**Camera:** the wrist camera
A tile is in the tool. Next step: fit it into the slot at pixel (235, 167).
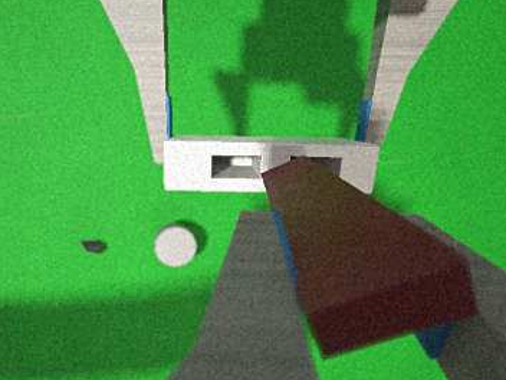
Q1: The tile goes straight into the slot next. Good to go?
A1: No. Swing the tile's rear end 3 degrees right, pivoting on its tip. Roll it 24 degrees clockwise, as seen from its rear end. Move the tile 16.4 mm left and 1.7 mm up in the image. Then slide it straight in.

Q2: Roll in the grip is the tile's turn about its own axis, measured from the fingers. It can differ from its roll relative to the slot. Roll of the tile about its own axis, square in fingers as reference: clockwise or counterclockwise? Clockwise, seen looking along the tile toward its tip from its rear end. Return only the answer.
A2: Counterclockwise
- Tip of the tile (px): (285, 172)
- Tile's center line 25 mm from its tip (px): (294, 185)
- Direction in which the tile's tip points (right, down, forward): [0.07, -0.36, 0.93]
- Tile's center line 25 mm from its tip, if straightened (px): (299, 185)
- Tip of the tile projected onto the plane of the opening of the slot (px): (284, 172)
